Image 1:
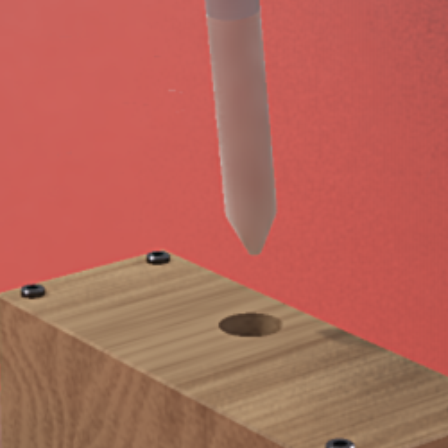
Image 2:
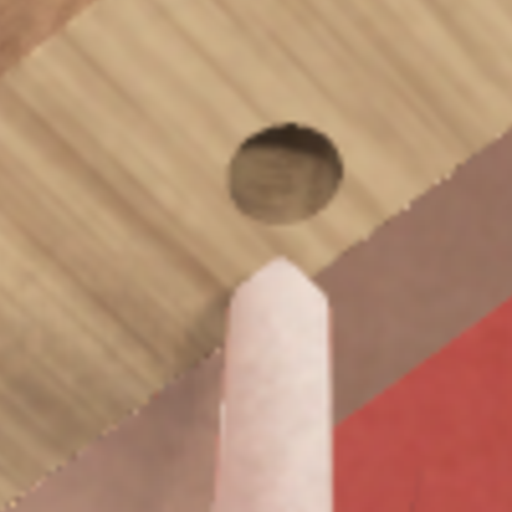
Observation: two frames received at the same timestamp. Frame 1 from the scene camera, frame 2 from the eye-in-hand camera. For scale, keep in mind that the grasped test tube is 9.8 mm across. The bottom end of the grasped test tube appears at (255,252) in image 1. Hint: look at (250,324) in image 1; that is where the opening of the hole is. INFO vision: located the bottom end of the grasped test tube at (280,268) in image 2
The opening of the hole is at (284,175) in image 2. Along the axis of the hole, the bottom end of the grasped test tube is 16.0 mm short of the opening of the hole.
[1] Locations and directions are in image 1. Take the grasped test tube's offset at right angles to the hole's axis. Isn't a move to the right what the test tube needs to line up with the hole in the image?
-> No

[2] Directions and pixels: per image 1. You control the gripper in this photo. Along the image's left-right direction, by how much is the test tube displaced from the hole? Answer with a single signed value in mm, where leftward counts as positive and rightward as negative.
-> -0.9 mm

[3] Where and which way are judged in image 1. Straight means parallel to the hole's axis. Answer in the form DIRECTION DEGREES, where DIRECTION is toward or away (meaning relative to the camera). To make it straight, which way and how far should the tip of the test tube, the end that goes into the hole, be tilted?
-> toward 9.7

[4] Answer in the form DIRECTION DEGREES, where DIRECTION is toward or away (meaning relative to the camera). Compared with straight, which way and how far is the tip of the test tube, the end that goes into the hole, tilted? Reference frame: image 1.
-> away 9.7

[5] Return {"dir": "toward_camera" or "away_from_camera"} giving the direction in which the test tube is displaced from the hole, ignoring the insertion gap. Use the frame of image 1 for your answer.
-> {"dir": "toward_camera"}

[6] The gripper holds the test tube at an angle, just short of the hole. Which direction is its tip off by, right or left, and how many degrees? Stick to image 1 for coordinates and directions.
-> Right, 4.1 degrees

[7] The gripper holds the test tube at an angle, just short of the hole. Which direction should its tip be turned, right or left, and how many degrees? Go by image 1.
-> Left, 4.1 degrees
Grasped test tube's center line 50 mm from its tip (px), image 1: (233,12)
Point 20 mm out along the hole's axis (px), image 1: (249,227)
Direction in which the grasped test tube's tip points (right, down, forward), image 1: [0.11, 0.90, 0.43]
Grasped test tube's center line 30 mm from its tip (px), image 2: (274,446)
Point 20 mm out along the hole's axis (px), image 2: (316,281)
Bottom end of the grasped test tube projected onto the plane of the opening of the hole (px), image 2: (258,184)
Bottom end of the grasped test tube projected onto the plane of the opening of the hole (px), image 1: (255,330)

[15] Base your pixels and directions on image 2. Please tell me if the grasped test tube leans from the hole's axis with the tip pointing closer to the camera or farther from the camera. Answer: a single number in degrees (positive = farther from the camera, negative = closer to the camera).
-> +6.3

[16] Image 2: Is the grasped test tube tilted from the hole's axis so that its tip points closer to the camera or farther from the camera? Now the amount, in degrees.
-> Farther, 6.3°
